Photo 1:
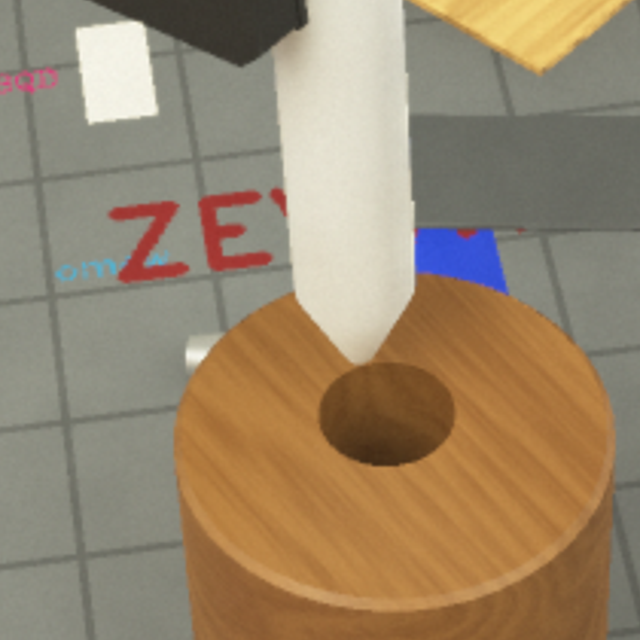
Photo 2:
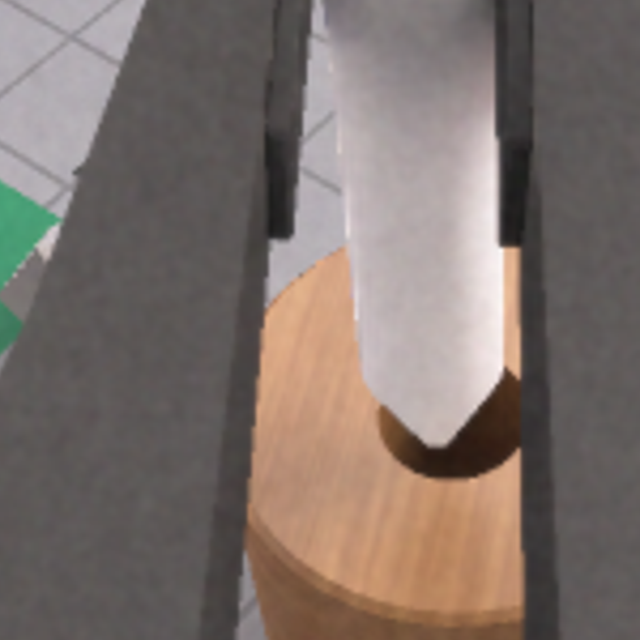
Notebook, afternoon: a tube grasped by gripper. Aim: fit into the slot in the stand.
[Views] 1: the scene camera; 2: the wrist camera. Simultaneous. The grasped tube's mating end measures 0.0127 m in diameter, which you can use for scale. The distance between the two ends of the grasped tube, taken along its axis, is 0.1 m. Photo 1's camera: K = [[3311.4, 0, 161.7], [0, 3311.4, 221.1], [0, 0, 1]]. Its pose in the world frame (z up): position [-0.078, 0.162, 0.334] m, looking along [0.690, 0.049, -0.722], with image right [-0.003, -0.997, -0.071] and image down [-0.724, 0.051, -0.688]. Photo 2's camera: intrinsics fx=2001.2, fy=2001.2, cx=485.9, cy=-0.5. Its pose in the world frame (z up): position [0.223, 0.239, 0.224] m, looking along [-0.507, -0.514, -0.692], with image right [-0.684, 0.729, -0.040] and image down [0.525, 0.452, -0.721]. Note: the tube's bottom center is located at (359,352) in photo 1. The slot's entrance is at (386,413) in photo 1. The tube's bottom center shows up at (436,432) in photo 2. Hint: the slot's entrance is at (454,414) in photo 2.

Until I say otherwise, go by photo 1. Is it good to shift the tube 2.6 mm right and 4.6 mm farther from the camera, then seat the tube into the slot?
No. That move goes the wrong way. Move the tube 2.6 mm right and 4.6 mm closer to the camera. Then slide it straight in.
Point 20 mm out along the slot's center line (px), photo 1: (382,286)
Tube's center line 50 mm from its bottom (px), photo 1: (336,12)
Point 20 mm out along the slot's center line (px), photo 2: (442,283)
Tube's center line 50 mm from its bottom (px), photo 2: (413,46)
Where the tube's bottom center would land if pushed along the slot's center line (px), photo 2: (439,461)
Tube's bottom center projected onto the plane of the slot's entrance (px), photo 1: (360,381)
